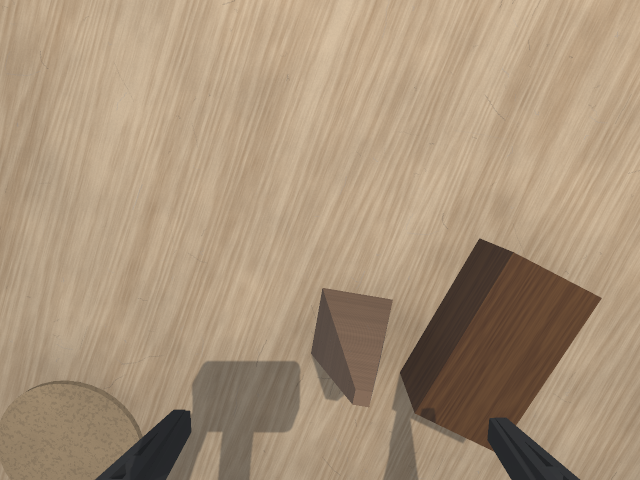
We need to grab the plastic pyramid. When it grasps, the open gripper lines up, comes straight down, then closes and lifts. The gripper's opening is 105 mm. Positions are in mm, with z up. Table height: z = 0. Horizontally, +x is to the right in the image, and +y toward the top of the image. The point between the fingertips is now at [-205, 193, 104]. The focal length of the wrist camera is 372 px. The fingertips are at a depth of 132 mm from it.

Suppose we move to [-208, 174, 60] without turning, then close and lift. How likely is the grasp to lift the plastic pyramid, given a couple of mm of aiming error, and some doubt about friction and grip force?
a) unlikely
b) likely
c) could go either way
a

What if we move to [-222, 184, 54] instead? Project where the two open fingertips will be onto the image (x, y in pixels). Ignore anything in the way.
[194, 371] and [406, 376]

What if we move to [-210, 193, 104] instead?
[175, 420] and [471, 428]

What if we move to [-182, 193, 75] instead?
[268, 377] and [512, 383]
